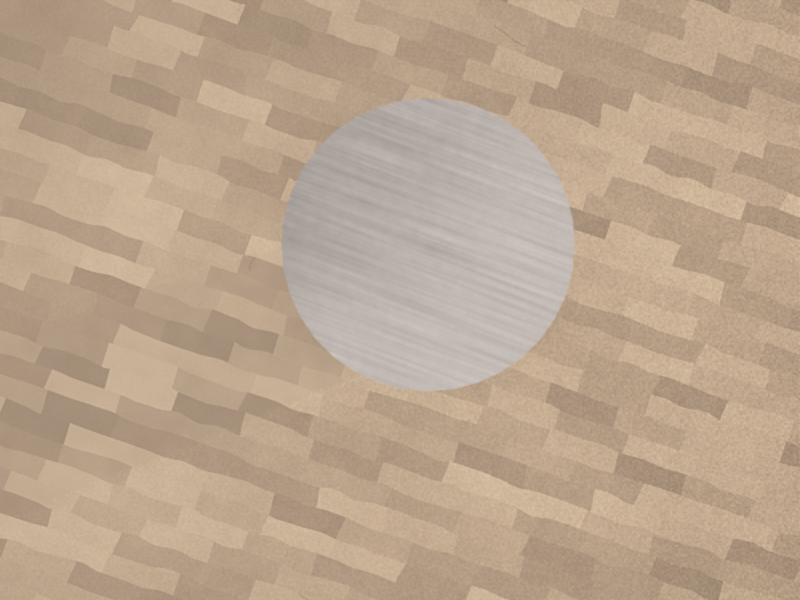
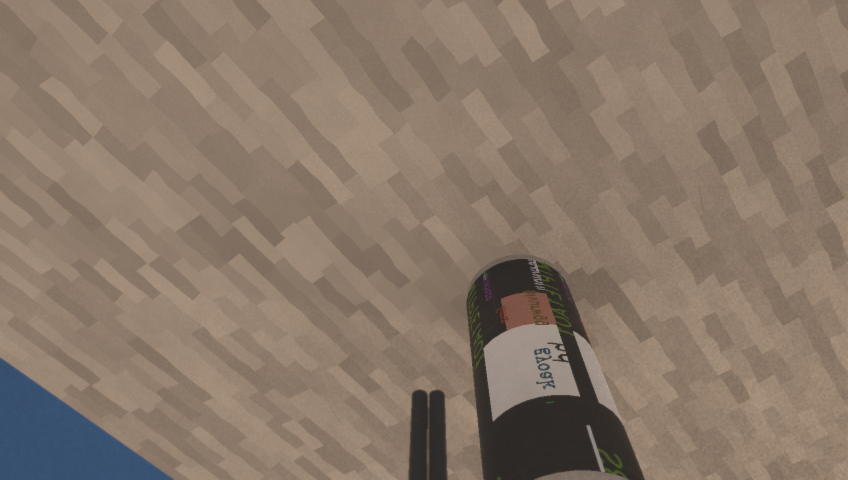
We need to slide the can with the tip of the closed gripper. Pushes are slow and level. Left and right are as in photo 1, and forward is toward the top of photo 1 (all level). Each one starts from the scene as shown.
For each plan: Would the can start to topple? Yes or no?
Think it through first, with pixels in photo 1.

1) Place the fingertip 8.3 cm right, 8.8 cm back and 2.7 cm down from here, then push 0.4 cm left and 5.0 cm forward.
Center of mass: (417, 266)
Path: (448, 525) to (427, 266)
The push is 12.7 cm up, and the edge of the base is 2.6 cm past the center of mass.
Tipping takes table friction over about 0.2, and most tables have more.
Answer: Yes

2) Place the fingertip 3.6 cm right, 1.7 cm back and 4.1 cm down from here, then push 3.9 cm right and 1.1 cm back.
Center of mass: (417, 266)
Path: (222, 168) to (404, 218)
The push is 11.2 cm up, and the edge of the base is 2.6 cm past the center of mass.
Tipping takes table friction over about 0.2, and most tables have more.
Answer: Yes
